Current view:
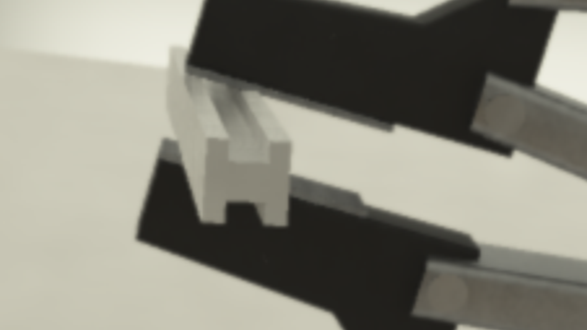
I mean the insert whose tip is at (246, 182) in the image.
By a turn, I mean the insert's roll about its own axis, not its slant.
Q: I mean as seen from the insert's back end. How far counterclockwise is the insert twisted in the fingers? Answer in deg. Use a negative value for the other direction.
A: -13
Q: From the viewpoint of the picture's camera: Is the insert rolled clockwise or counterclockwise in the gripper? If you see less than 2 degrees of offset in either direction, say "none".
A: Counterclockwise
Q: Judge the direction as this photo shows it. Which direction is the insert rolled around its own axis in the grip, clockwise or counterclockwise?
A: Counterclockwise
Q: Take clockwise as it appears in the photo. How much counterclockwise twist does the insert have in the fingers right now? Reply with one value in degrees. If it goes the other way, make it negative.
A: 13
